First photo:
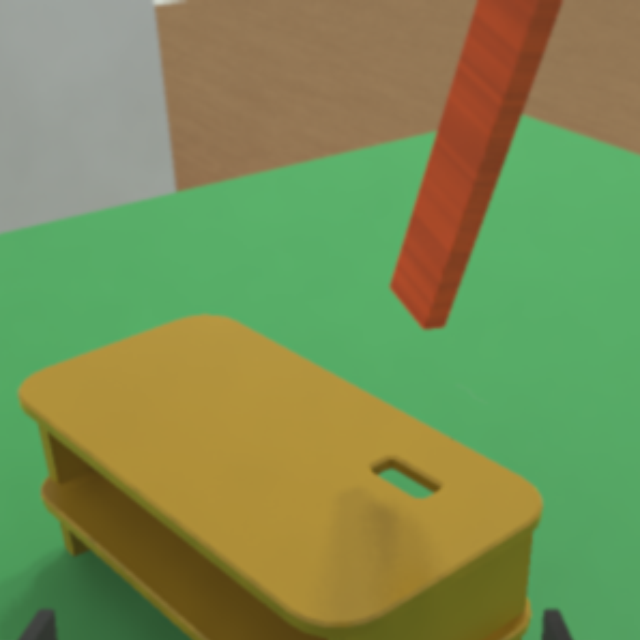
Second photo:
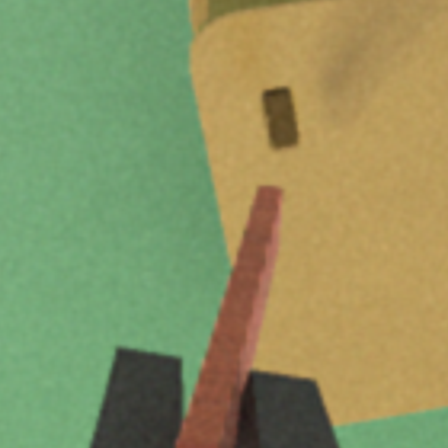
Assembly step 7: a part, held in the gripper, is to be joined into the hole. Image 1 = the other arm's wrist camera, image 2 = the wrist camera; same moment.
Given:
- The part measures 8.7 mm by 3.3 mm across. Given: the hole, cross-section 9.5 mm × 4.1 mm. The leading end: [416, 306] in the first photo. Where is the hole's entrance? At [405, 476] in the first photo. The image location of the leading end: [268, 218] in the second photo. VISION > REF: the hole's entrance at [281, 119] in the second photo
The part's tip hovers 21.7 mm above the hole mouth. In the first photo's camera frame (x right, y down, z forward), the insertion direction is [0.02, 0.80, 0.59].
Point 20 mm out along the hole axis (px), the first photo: [407, 333]
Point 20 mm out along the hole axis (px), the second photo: [291, 194]
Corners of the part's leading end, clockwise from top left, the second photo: [257, 184], [283, 186], [278, 251], [253, 249]
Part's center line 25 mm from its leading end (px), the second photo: [250, 287]
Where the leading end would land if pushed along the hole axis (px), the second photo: [259, 135]
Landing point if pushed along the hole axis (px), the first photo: [413, 460]

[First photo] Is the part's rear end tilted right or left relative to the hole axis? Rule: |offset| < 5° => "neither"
Right

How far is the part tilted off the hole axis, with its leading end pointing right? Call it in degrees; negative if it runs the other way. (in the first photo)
-15

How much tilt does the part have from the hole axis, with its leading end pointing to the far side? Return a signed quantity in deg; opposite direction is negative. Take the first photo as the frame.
8

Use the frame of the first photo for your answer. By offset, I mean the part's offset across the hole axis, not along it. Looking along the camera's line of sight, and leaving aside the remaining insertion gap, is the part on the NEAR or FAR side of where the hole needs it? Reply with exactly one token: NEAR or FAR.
FAR

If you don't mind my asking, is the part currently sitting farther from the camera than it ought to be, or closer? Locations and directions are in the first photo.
farther

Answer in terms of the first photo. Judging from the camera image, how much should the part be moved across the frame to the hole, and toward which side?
1 mm toward the left

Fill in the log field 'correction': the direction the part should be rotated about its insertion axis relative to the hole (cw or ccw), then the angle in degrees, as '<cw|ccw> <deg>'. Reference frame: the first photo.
ccw 12

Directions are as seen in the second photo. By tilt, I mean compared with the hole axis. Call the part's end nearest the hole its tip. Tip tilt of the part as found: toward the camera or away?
As found, the tip is tilted 16° away from the camera.

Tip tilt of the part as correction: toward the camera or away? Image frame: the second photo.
As correction, the tip should be tilted 16° toward the camera.
